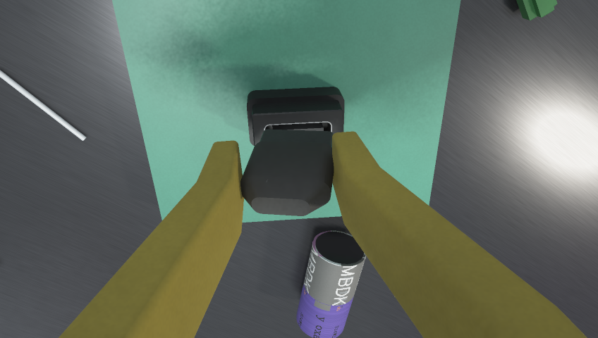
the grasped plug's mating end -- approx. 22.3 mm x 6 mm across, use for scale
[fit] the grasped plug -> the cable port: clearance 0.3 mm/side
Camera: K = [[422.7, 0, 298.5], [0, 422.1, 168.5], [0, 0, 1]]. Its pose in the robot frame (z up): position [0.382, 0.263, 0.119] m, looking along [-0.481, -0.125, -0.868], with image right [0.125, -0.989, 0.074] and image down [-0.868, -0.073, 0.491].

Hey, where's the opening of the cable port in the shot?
[298, 132]
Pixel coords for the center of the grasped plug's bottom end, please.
[298, 137]
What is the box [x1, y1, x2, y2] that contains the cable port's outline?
[265, 122, 331, 142]
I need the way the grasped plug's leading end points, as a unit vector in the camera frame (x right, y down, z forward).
[0.14, -0.60, 0.78]
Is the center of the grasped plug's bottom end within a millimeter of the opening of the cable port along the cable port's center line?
no
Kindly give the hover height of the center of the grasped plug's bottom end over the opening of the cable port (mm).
13.1 mm
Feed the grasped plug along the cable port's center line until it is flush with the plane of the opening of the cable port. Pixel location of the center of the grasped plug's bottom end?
[295, 121]
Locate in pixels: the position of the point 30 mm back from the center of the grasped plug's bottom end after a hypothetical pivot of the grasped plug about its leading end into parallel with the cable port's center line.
[307, 188]
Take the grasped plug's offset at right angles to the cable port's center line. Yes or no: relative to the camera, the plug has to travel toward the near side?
No
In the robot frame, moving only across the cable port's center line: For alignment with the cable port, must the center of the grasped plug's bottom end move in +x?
no
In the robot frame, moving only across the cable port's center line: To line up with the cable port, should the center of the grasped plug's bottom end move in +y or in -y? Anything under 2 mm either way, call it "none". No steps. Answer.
none
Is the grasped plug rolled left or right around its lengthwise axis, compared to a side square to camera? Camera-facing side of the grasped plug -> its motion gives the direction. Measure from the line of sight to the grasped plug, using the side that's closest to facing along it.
left
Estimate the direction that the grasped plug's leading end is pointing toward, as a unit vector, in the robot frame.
[0.17, -0.19, -0.97]
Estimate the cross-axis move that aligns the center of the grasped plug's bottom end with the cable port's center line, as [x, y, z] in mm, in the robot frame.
[-4.0, -1.4, 0.0]
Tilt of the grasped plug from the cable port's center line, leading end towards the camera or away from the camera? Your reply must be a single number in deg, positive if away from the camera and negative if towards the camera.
-6
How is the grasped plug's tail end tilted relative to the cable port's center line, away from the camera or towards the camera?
away
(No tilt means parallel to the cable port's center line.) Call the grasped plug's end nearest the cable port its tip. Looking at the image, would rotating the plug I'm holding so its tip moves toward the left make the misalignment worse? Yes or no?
No
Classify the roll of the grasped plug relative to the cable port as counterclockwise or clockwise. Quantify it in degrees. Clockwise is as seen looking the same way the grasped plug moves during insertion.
counterclockwise, 1°
